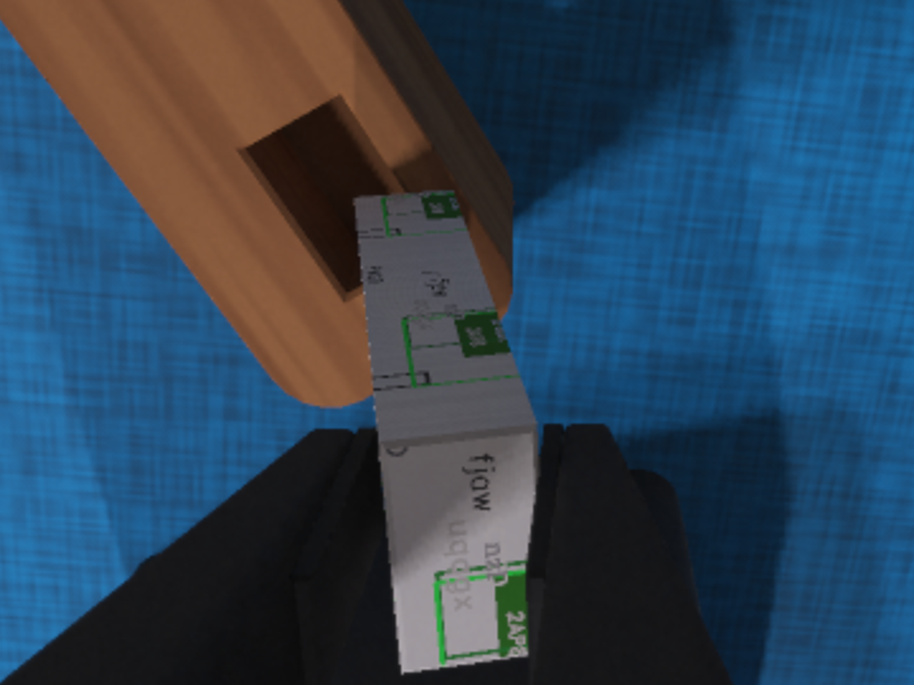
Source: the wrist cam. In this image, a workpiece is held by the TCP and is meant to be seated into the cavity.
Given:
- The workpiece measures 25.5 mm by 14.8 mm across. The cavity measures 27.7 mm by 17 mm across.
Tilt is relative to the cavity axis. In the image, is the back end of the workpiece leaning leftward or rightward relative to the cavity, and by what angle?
Rightward, 6°
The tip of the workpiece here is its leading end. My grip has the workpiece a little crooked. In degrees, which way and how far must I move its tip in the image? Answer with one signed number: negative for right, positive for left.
-6°
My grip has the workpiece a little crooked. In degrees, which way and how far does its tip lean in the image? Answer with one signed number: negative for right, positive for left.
6°
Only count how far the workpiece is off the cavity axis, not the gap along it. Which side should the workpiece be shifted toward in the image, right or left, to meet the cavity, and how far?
Left, 12.6 mm
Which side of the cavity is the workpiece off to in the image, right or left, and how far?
Right, 12.6 mm
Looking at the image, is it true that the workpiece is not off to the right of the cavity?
No
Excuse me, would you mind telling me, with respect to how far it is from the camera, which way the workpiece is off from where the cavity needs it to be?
Too far from the camera
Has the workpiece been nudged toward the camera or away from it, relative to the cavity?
Away from it
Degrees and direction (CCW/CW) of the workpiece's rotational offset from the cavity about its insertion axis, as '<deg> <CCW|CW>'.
28 CW
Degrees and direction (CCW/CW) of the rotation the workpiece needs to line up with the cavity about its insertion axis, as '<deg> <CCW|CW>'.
28 CCW
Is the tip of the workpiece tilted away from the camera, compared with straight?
Yes
